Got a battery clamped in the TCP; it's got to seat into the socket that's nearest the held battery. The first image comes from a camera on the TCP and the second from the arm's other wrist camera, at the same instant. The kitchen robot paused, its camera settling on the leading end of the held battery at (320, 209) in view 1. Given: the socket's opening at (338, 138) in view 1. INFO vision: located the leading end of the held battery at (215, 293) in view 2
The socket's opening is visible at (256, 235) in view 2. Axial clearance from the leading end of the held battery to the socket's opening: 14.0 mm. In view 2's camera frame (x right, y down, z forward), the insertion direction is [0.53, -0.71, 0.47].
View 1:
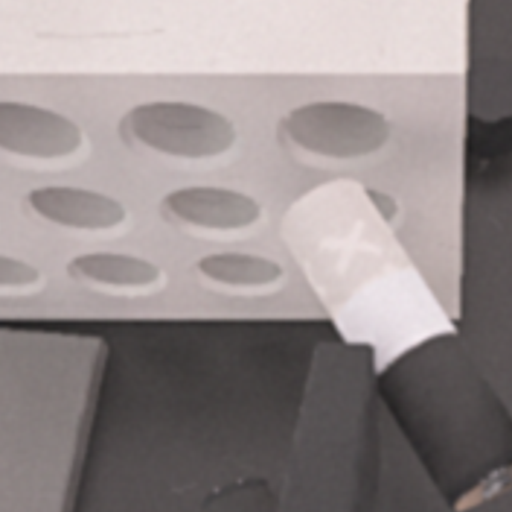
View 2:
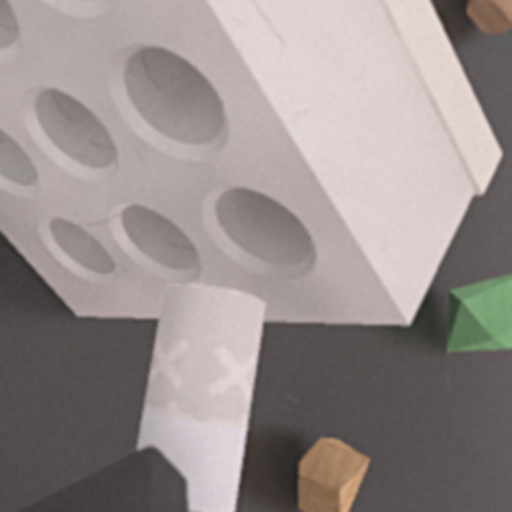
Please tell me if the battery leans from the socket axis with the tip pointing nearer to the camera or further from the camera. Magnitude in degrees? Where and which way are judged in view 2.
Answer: 20.6° nearer
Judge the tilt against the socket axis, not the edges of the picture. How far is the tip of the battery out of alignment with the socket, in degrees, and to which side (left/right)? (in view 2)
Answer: 24.3 degrees, left
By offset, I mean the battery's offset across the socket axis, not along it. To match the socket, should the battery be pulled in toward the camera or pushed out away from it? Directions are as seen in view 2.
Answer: Pushed out
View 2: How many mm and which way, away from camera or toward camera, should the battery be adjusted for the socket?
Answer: 2.8 mm away from the camera.
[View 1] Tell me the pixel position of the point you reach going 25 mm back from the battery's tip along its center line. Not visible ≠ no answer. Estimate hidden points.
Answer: (403, 341)
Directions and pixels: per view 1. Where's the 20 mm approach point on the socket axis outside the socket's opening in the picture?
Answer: (333, 251)
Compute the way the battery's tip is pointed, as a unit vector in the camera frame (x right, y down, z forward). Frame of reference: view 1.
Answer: [-0.52, -0.81, 0.28]
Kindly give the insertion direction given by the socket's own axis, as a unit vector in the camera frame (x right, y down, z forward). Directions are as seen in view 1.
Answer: [0.00, -0.93, 0.36]
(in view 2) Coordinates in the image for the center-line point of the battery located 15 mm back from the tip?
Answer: (198, 399)
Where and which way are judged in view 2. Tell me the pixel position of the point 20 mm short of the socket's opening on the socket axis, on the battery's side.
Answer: (191, 333)
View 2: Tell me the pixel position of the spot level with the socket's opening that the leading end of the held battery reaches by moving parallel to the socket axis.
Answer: (261, 224)
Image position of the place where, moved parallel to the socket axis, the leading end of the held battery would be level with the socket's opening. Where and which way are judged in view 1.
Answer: (324, 130)
